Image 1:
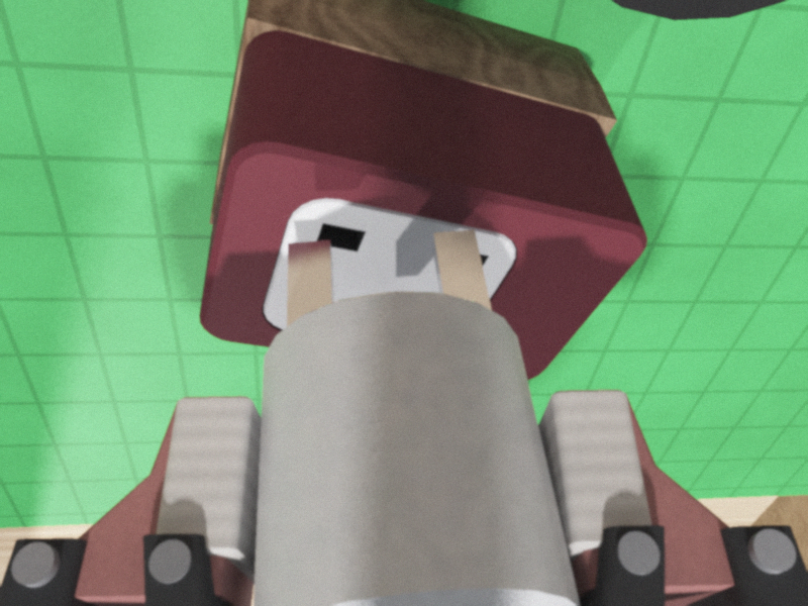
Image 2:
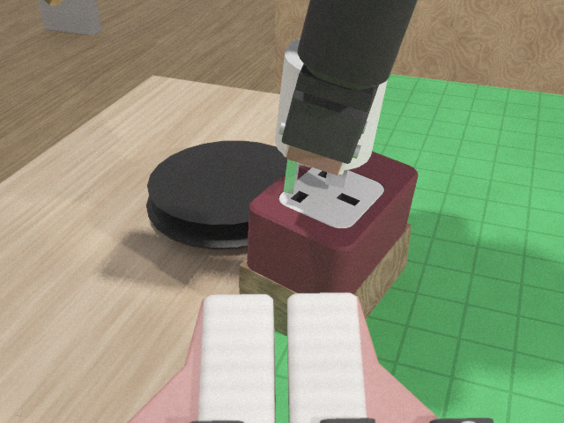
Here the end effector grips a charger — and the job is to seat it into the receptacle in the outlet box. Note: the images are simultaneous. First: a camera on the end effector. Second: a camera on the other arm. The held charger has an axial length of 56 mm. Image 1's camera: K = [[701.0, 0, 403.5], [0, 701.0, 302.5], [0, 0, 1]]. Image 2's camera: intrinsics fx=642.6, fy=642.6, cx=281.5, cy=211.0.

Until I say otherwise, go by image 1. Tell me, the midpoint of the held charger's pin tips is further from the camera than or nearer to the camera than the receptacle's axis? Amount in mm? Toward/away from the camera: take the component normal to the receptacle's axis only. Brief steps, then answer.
Image 1: leading end at (384, 282), receptacle at (386, 286)
Image 2: leading end at (317, 180), receptacle at (332, 192)
Let g be the gap along the axis, d the offset away from image 1's camera, and s the offset to the right in image 1
s ≈ -0.4 mm
In image 1 it looks -0.7 mm out along the axis: 0.75 g + 0.66 d = -0.7
In image 2 it looks -6.9 mm across the axis (right is positive): 1.0 d + 0.07 s = -6.9
Solving: g = 5.1 mm, d = -6.9 mm
Final answer: Nearer, 6.9 mm

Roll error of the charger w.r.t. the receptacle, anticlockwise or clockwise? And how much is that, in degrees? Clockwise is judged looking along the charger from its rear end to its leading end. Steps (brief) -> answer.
Across its leading end, its midline runs from (297, 289) to (469, 276)
Matched to the receptacle, that would run from (299, 269) to (462, 294)
So it's rolled about 20° anticlockwise
Final answer: Anticlockwise, 20°

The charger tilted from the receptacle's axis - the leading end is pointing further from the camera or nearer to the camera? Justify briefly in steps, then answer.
If it were straight, the charger would be seen about 48° from end-on
It's seen about 50° from end-on
Its rear end leans 50 - 48 = 2° further from the camera, so its leading end points nearer to the camera
Final answer: Nearer

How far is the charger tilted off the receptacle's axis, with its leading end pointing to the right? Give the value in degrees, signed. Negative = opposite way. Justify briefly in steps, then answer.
Leading end at (384, 282)
30 mm back along its center line: (399, 448)
If it were straight, that would be at (396, 445)
The difference has a component of 3.3 px to the right
At about 7.27 px/mm, that's 3.3 / 7.27 = 0.5 mm
Its rear end leans asin(0.5 / 30) = 1° that way, so its leading end points to the left
Final answer: -1
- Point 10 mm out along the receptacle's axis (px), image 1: (390, 331)
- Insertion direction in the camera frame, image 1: [-0.07, -0.76, 0.64]
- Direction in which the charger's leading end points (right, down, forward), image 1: [-0.09, -0.78, 0.62]
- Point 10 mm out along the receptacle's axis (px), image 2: (335, 173)
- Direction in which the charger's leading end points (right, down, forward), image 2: [-0.10, 0.79, 0.60]
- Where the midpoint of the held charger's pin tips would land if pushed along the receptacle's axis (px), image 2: (316, 190)
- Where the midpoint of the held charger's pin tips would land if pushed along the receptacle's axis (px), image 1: (382, 260)

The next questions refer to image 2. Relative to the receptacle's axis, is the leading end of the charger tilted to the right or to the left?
Left

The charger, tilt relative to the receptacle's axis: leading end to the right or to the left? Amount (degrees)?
Left, 2°
